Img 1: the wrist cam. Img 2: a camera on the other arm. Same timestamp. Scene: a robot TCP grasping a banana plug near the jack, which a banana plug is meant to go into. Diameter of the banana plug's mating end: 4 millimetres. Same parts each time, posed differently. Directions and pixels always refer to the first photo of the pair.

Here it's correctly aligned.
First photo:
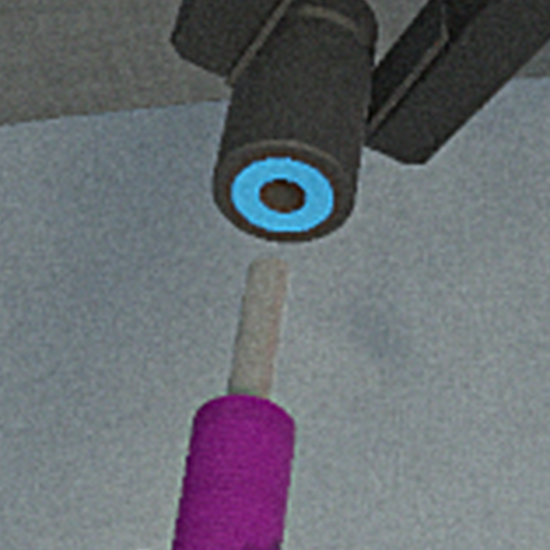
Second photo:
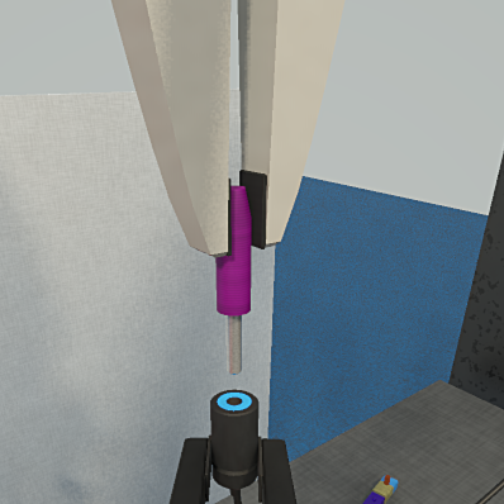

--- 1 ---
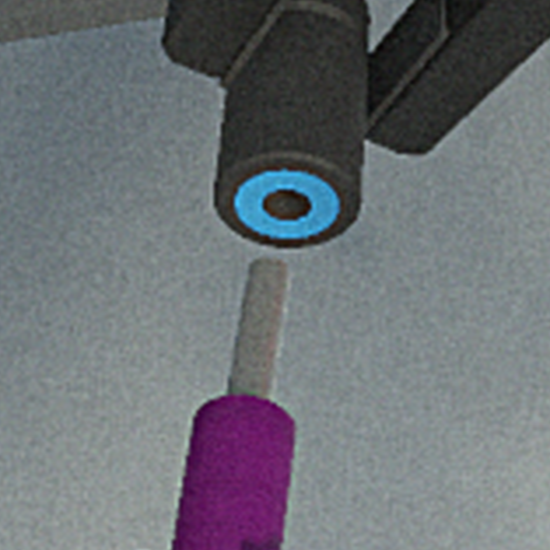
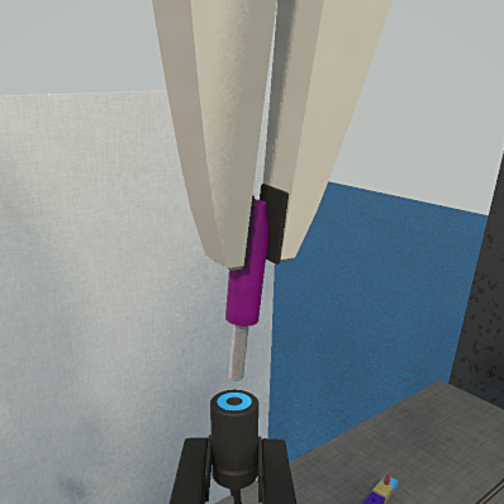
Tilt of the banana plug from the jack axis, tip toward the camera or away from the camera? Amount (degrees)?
away, 5°

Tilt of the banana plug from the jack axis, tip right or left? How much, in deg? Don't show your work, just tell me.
right, 4°

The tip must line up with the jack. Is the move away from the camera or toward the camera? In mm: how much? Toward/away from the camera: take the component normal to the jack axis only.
toward, 1.2 mm

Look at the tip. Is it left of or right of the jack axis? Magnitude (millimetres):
left, 1.0 mm
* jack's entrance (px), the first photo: (286, 204)
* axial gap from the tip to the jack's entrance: 6.4 mm
